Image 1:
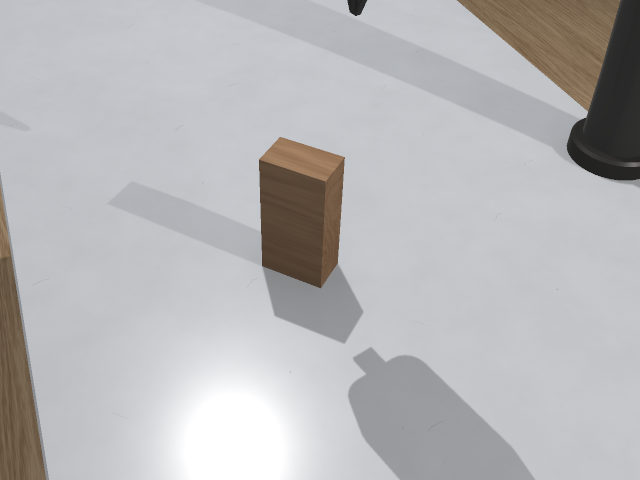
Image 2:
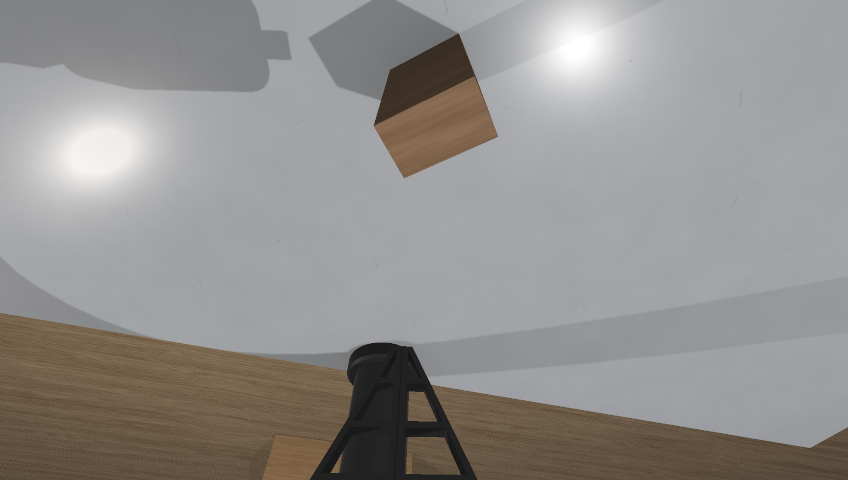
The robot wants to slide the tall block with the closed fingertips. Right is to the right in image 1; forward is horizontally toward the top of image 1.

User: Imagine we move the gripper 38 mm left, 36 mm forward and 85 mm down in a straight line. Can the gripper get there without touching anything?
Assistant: Yes
